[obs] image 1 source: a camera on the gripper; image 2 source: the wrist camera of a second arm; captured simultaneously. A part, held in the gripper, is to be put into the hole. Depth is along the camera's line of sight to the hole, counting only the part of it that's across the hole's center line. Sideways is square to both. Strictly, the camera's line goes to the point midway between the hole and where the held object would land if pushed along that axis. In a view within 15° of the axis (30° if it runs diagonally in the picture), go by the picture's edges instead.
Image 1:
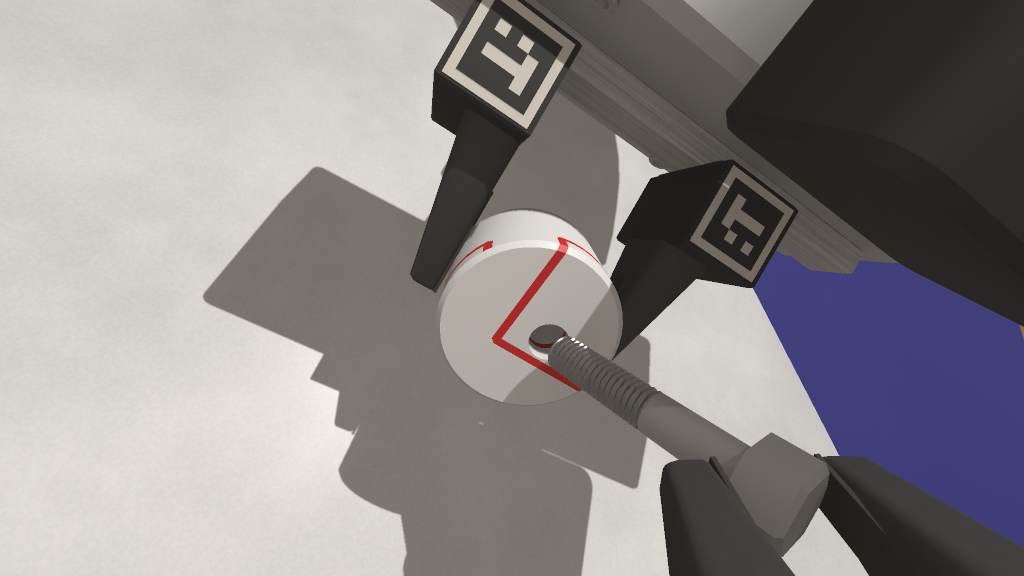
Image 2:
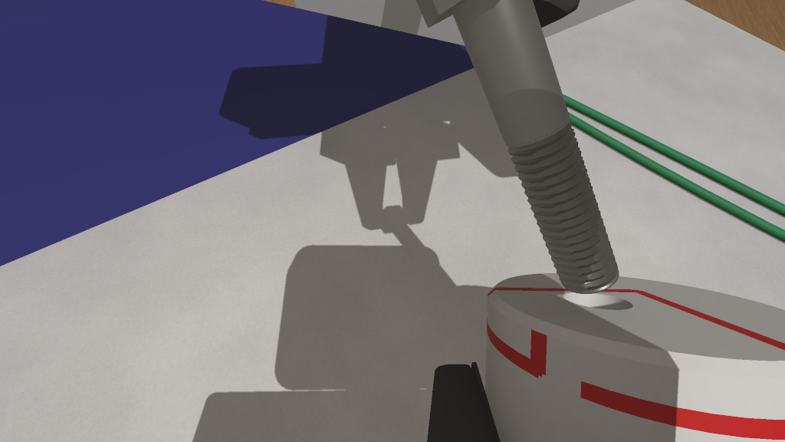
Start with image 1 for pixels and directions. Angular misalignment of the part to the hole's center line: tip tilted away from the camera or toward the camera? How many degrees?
toward, 9°

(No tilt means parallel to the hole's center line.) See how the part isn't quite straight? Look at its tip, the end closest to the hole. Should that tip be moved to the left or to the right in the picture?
Right

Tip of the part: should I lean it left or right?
Right.

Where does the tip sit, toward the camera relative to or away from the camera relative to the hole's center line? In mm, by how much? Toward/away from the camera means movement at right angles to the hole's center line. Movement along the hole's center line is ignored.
0 mm

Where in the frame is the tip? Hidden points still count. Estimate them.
(561, 352)

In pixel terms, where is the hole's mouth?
(548, 342)

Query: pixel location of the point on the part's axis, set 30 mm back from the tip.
(745, 474)

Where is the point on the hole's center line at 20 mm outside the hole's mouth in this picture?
(564, 424)

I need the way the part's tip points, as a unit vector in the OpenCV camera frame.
[-0.58, -0.33, 0.75]

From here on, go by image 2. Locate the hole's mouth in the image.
(596, 300)

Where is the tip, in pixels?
(588, 276)

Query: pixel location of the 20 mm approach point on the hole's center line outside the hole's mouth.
(604, 121)

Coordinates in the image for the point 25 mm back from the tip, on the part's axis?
(508, 55)

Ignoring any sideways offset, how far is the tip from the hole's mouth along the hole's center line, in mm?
3 mm

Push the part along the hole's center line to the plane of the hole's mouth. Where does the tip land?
(587, 302)

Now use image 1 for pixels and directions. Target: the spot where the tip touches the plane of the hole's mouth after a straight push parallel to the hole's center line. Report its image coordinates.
(558, 342)

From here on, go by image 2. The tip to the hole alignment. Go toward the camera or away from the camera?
away

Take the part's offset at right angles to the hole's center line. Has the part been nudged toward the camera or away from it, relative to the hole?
Toward it
